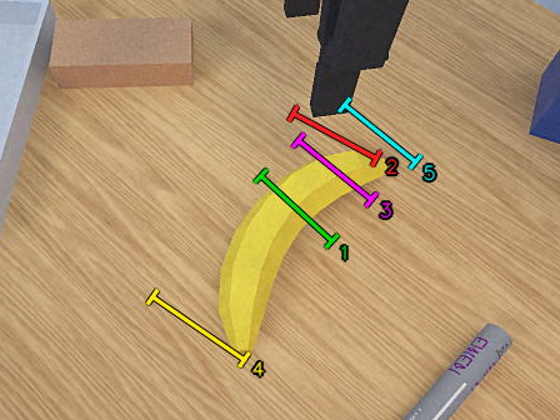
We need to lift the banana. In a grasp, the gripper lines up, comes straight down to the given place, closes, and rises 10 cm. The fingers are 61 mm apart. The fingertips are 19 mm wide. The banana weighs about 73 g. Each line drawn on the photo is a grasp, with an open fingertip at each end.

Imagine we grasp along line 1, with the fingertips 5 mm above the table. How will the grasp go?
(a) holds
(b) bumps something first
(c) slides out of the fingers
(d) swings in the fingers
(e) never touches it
a
